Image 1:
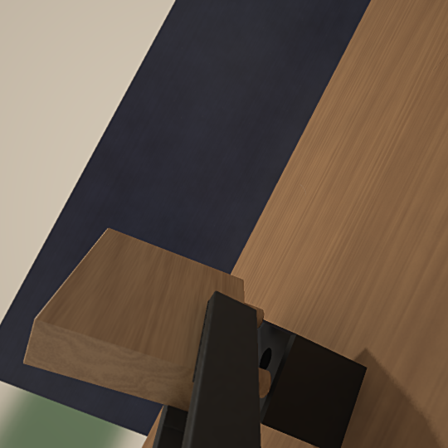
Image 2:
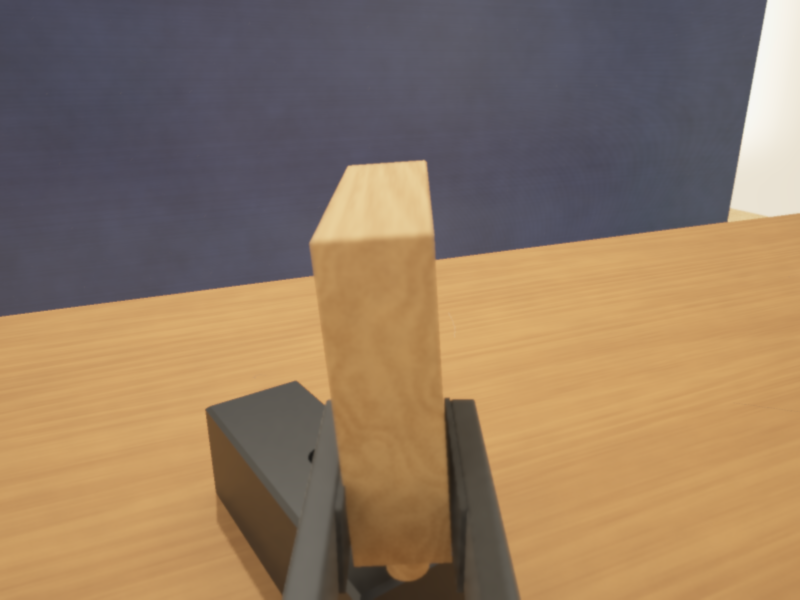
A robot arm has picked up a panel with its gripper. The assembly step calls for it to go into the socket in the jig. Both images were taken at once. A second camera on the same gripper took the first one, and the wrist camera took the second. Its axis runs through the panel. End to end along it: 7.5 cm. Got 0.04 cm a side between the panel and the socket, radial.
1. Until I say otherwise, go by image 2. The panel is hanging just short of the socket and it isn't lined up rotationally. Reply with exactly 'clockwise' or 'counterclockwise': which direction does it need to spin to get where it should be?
counterclockwise
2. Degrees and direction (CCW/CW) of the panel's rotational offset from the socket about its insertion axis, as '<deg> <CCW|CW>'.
36 CW
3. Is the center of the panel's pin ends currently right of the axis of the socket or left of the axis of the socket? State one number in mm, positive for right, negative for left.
12.5
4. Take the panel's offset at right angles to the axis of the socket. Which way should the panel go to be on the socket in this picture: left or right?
left
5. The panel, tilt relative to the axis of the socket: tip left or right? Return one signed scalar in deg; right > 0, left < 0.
4
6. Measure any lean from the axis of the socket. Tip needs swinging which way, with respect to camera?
Toward the camera.
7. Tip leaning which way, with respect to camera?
Away from the camera.
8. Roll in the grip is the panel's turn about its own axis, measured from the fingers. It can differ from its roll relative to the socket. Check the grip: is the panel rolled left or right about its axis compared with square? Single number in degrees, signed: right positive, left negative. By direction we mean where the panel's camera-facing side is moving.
-1
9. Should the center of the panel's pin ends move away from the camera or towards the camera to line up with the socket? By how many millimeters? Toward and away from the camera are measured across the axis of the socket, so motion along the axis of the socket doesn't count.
away, 12.8 mm
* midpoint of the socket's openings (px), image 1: (253, 350)
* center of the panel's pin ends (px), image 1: (262, 348)
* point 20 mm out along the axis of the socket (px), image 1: (213, 332)
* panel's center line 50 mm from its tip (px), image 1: (141, 306)
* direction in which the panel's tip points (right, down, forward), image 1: [0.91, 0.38, 0.19]
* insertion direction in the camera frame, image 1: [0.87, 0.46, 0.17]
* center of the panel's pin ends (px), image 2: (408, 509)
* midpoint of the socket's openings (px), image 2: (356, 487)
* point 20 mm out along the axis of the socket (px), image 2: (354, 418)
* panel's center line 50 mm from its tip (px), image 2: (391, 314)
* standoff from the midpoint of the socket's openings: 3.3 mm
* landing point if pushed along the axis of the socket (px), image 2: (408, 520)
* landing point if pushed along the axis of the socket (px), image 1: (269, 351)
